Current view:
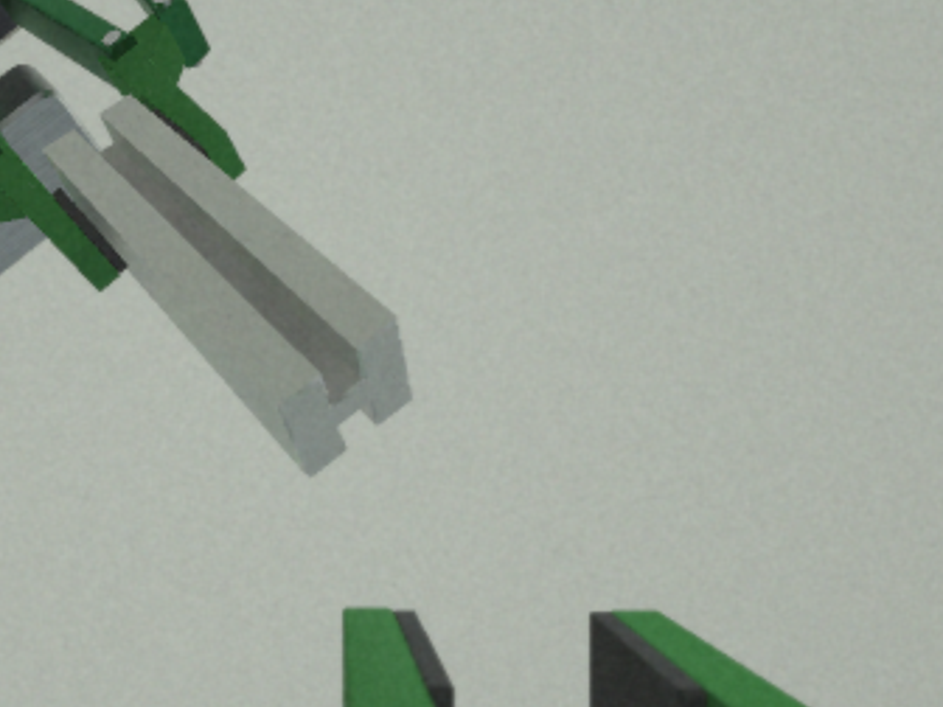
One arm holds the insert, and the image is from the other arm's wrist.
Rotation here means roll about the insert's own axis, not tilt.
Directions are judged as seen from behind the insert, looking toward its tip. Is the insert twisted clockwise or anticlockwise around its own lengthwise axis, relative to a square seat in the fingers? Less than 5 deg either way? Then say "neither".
anticlockwise
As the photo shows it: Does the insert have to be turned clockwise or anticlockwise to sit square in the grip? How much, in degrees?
8 deg anticlockwise
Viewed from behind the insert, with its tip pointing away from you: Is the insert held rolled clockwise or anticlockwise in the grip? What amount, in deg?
8 deg anticlockwise
